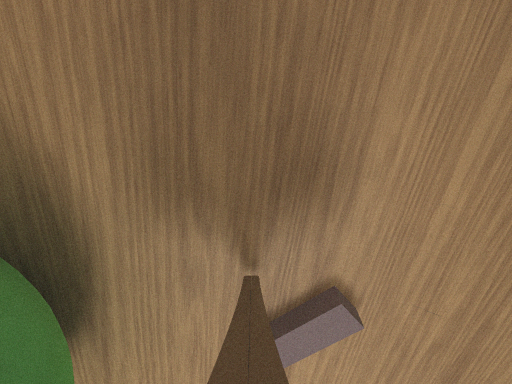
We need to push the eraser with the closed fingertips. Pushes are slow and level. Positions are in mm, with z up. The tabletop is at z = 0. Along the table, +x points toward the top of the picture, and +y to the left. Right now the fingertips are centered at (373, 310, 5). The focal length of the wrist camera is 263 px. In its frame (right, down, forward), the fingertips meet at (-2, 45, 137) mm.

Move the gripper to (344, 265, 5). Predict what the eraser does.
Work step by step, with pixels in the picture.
The push goes from (251, 278) to (332, 318).
In the picture, it goes mostly right.
The center of mass is at (305, 329).
The push's line passes above the center of mass.
Pushing right, above the center of mass, turns it clockwise.
Answer: It slides, and turns clockwise by about 30° (seen from above).

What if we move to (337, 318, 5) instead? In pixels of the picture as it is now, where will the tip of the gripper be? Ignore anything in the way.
(238, 325)

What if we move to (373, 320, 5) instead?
(232, 278)

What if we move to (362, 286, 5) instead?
(296, 294)

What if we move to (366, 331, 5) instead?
(212, 288)

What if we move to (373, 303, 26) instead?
(267, 313)

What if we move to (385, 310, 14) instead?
(251, 273)
